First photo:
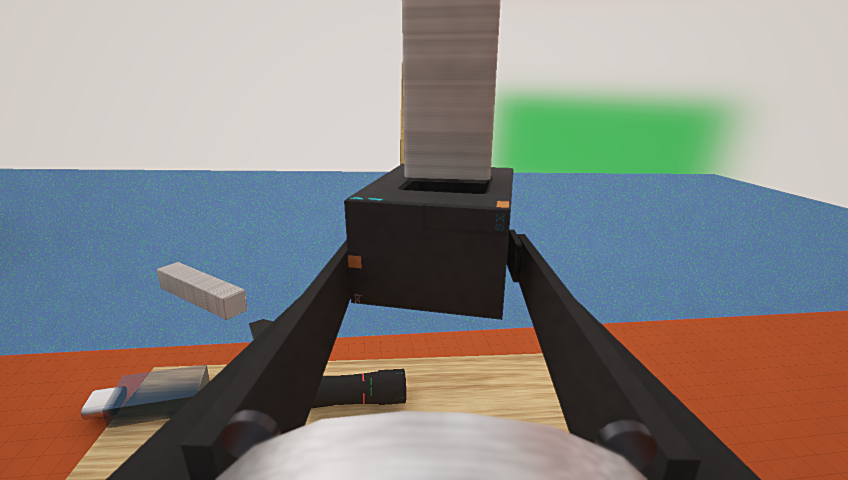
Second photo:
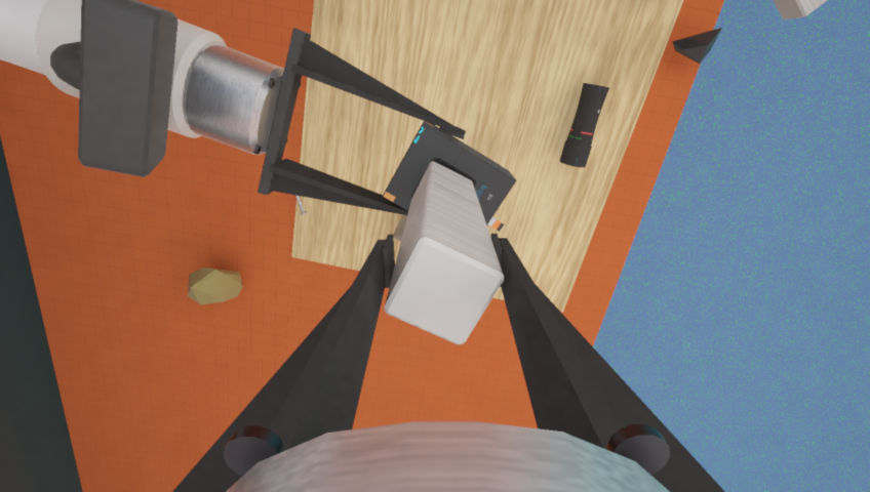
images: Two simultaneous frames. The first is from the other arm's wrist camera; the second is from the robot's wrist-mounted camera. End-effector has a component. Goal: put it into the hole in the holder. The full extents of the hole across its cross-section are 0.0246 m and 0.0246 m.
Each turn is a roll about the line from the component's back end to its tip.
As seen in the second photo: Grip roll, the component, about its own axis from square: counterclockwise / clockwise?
clockwise
